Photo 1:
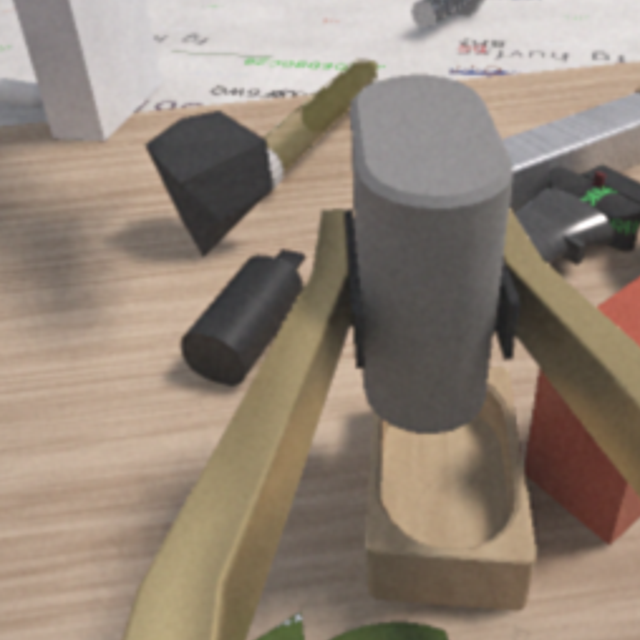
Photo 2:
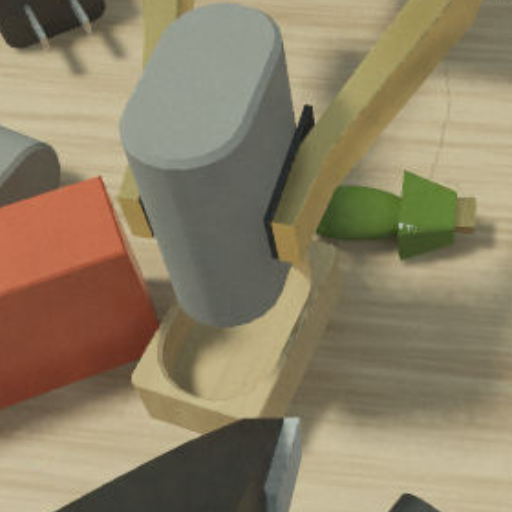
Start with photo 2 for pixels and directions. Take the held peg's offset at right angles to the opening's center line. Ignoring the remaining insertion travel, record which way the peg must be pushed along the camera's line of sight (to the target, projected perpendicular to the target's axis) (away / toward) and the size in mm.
Away, 4 mm
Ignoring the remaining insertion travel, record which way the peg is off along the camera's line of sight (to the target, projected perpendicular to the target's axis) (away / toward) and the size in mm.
Toward, 4 mm
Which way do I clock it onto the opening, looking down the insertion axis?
Clockwise
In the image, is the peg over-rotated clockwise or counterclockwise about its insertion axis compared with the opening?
counterclockwise
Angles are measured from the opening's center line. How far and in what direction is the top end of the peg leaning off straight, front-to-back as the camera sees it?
2° away from the camera
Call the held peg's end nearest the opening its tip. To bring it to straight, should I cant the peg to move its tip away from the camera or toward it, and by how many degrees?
Tip away from the camera, 2°
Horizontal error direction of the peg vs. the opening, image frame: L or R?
R
